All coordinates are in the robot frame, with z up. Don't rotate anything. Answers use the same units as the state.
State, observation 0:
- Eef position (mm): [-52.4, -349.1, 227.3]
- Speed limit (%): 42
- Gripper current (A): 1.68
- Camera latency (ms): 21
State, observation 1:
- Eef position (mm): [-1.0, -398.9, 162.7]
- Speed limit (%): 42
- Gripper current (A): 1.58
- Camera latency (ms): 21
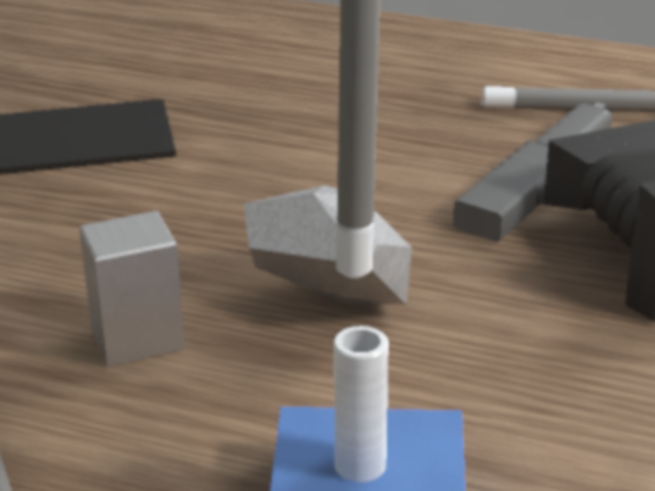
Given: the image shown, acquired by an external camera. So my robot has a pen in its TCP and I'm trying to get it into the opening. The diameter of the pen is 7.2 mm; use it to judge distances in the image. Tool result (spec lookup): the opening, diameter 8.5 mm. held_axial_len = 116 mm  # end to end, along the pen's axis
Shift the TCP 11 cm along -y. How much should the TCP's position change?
[0.0, -110.0, 0.0]

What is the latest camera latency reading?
21 ms

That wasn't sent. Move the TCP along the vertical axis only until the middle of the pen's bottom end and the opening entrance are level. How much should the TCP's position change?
[0.0, 0.0, -20.9]
